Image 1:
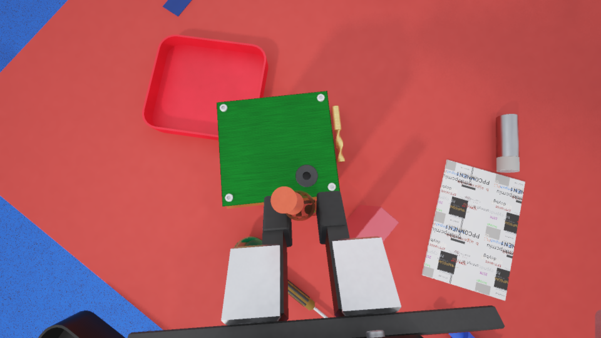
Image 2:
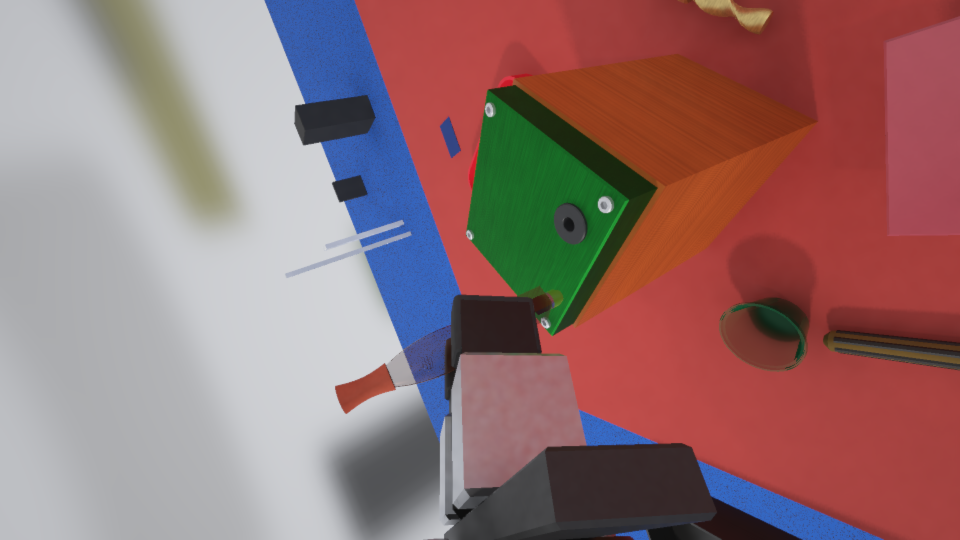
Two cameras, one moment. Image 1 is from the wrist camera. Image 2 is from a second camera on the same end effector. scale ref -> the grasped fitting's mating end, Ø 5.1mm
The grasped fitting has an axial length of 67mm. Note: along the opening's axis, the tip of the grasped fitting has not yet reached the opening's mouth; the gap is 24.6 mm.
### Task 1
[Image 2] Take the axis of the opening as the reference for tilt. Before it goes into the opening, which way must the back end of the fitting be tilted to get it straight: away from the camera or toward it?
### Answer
The back end must be tilted 10° toward the camera.
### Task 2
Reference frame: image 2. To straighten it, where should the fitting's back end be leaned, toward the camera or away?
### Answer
It should be leaned toward the camera.
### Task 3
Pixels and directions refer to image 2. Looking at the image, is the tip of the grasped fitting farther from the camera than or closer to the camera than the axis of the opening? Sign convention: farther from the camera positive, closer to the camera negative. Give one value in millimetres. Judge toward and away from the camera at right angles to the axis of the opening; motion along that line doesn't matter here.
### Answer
-10.3
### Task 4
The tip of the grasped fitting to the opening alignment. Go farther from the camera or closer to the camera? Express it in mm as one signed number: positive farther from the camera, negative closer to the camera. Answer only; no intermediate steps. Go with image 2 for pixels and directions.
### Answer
+10.3
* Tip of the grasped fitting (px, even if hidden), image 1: (311, 210)
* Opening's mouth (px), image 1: (306, 175)
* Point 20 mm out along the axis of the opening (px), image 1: (307, 172)
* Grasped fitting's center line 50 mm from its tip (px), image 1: (294, 204)
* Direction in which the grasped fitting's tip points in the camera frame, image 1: [0.16, 0.22, 0.96]
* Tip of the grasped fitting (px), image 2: (559, 295)
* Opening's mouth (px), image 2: (568, 224)
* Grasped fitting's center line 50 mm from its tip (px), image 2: (403, 369)
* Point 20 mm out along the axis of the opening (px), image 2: (526, 242)
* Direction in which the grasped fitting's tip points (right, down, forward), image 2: [0.88, -0.37, 0.29]
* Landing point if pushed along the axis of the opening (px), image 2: (613, 266)
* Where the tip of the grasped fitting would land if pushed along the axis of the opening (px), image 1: (309, 208)
